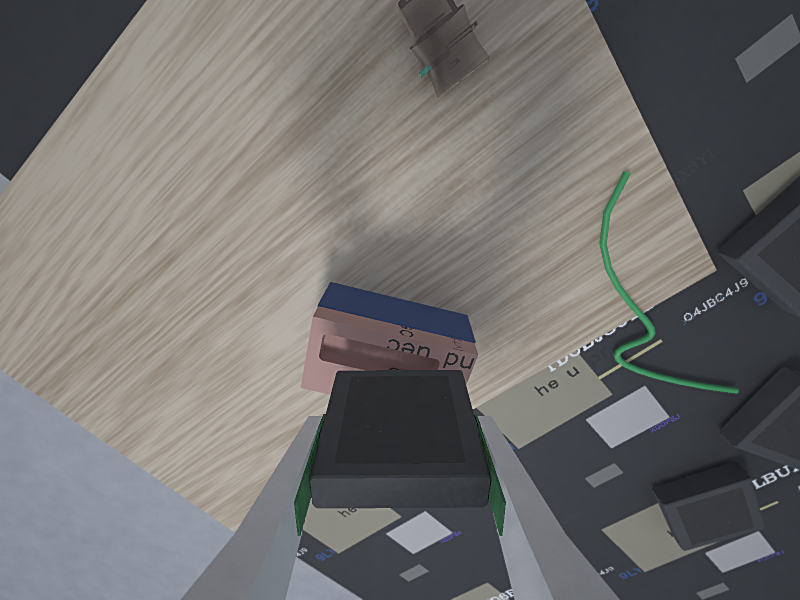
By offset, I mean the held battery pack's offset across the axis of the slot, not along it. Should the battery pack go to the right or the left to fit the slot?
It should go to the left.
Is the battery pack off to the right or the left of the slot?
It's off to the right.
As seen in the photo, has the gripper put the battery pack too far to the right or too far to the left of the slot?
It has put it too far to the right.
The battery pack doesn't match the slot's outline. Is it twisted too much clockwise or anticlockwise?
anticlockwise
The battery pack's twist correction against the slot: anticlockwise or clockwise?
The twist correction is clockwise.
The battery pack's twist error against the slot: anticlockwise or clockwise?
The twist error is anticlockwise.
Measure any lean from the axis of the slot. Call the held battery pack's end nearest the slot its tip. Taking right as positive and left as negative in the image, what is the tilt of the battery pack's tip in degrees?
-2°
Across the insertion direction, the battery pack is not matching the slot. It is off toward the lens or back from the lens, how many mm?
Back from the lens, 2.6 mm.
